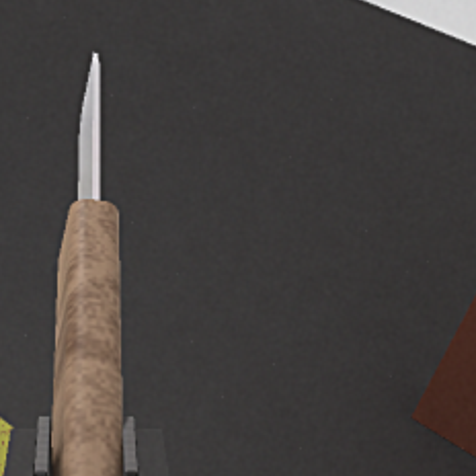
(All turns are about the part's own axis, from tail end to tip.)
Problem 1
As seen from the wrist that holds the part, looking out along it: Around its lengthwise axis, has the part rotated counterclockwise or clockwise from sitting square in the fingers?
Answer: clockwise
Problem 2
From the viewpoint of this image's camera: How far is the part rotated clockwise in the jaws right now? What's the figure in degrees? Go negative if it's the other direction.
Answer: 10
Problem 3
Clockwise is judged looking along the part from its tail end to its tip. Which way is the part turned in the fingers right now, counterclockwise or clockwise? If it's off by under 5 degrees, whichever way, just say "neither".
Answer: clockwise
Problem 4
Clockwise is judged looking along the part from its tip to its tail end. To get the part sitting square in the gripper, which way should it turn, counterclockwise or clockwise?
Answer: clockwise
